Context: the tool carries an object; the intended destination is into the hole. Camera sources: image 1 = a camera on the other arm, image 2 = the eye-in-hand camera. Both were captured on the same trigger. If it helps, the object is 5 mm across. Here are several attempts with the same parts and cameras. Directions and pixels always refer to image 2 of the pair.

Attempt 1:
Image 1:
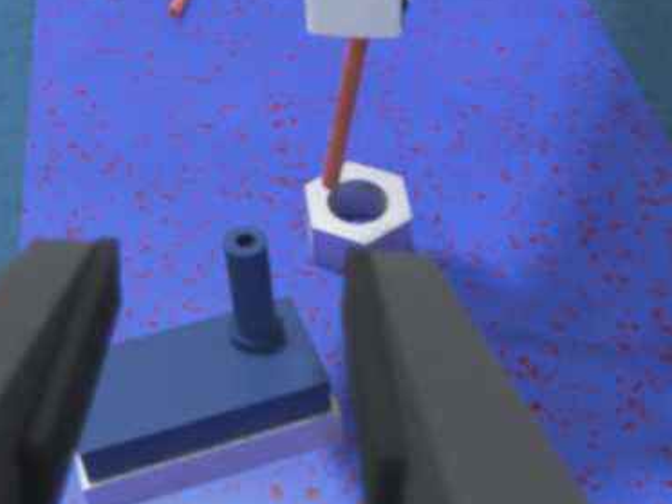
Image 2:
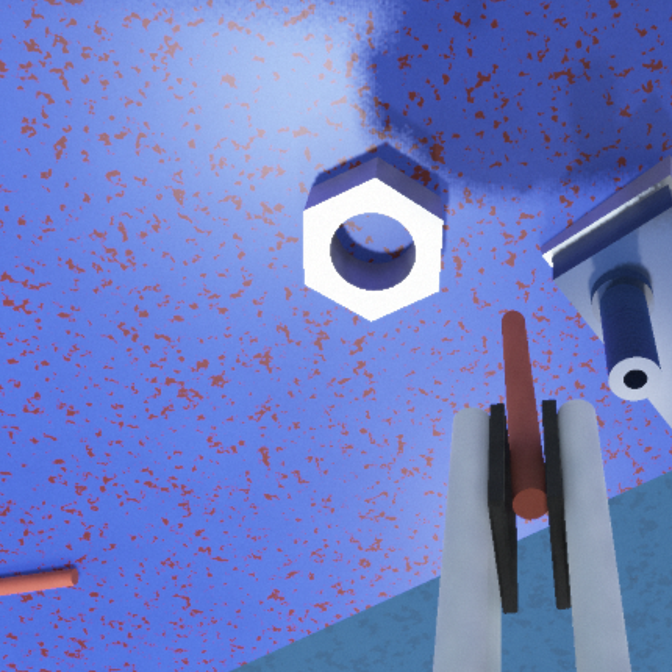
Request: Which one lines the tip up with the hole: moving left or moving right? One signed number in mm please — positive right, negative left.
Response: 25

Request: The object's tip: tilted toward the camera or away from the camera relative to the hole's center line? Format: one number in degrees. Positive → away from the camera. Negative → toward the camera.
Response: 11
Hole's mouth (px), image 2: (635, 379)
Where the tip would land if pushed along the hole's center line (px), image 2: (513, 318)

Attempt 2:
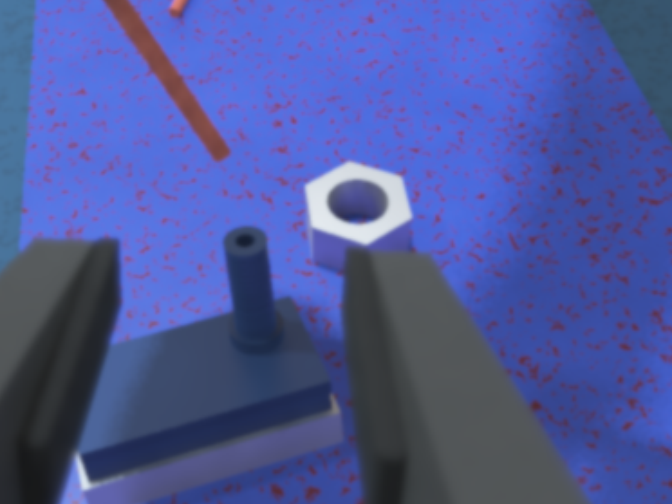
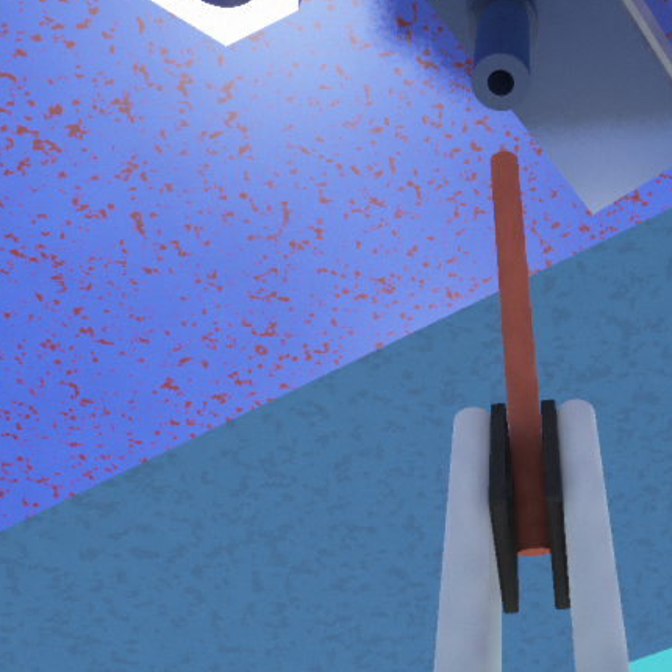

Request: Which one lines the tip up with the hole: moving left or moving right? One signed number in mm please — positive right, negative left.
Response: -1

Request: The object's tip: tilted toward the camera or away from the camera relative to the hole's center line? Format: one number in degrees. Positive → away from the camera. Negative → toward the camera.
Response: -24
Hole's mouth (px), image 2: (500, 82)
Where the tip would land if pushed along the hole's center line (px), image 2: (506, 95)

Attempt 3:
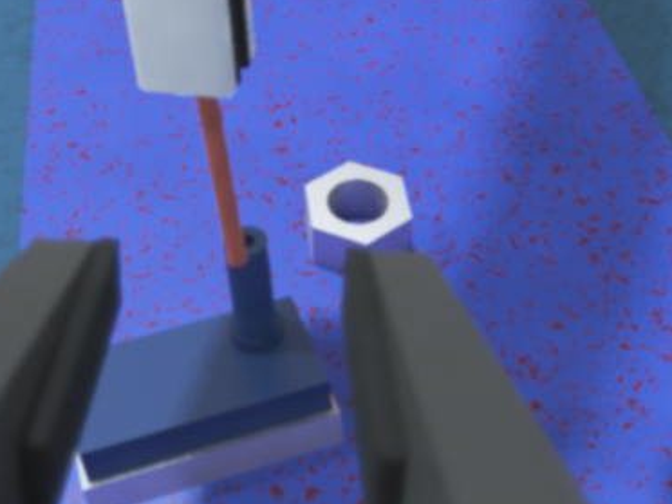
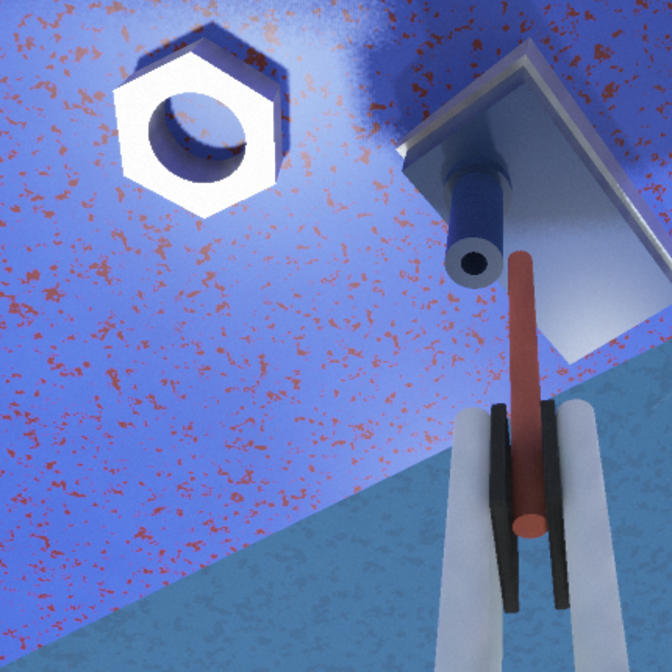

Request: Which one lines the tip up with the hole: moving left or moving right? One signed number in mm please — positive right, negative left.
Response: -9

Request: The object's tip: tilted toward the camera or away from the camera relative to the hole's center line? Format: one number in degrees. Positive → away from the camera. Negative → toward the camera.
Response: -2
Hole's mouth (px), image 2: (474, 263)
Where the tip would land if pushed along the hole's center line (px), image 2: (519, 256)

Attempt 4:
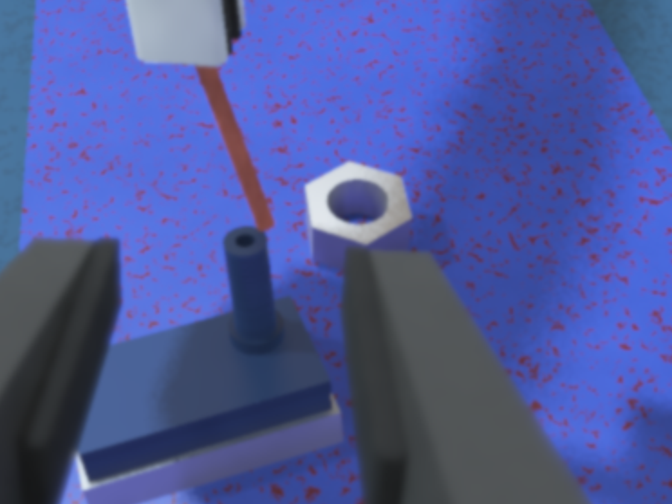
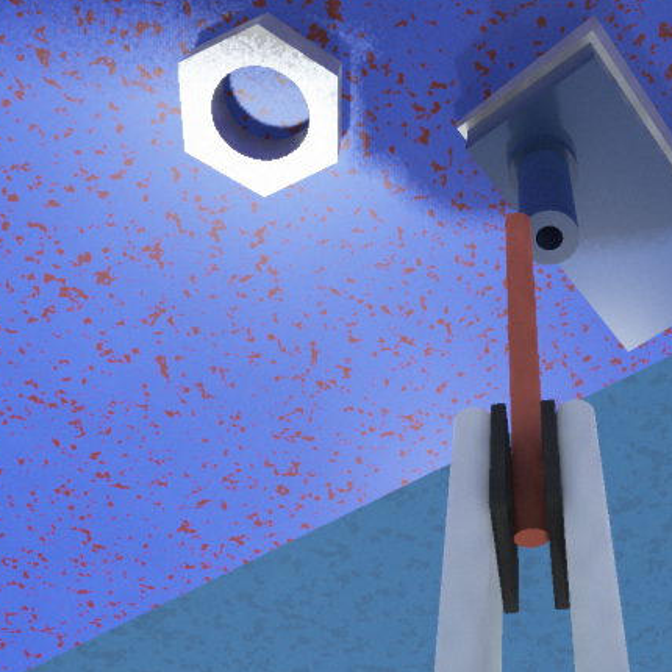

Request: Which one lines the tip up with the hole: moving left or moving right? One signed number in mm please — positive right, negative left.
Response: 6

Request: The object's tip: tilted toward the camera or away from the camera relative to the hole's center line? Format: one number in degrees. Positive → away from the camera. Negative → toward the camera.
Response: -13
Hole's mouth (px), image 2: (549, 238)
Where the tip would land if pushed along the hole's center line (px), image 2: (517, 220)

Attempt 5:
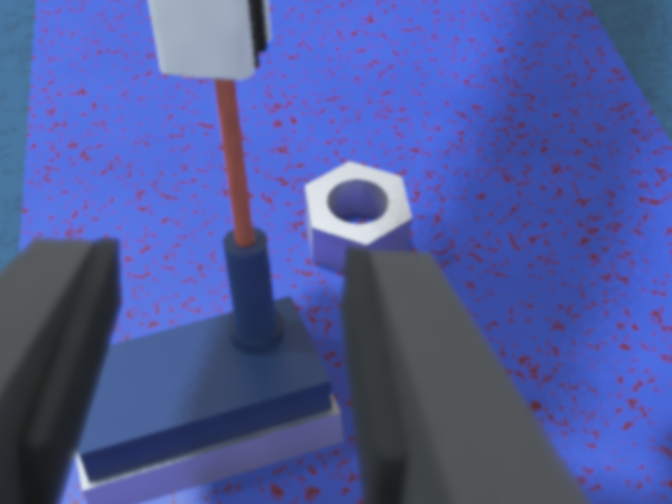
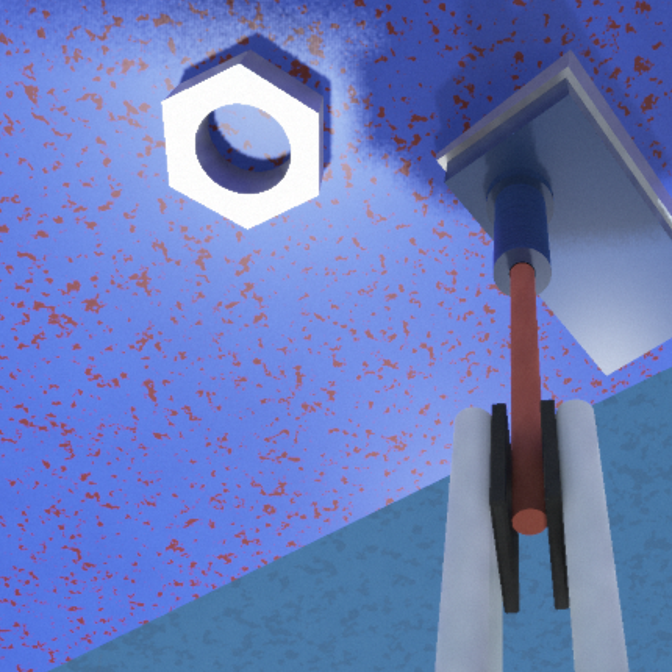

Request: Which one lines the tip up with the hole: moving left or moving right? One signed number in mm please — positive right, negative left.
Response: 0

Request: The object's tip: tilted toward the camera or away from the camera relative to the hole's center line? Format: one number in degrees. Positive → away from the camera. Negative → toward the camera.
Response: 0
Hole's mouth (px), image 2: (522, 273)
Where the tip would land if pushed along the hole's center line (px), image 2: (522, 273)
